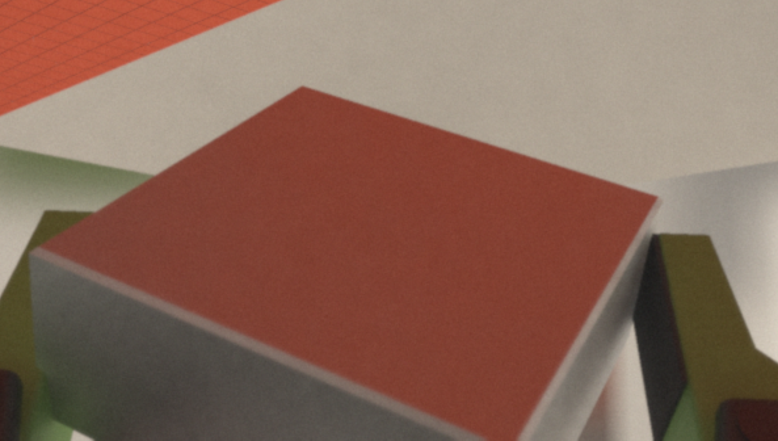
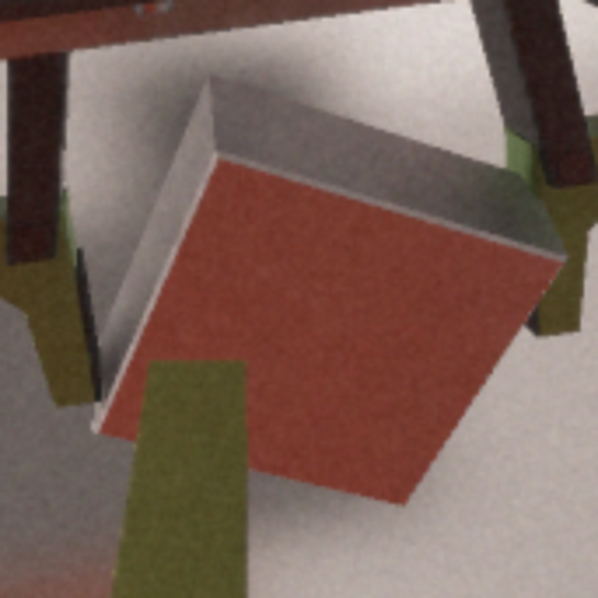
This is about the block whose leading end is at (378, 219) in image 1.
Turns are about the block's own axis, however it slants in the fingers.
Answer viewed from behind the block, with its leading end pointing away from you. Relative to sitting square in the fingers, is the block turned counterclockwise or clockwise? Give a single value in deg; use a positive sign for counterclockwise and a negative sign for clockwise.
26
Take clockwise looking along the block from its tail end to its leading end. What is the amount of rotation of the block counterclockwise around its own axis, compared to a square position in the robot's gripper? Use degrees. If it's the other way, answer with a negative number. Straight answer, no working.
26
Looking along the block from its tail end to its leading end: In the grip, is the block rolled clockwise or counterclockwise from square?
counterclockwise
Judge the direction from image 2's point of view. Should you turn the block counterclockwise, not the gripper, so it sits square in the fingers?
yes
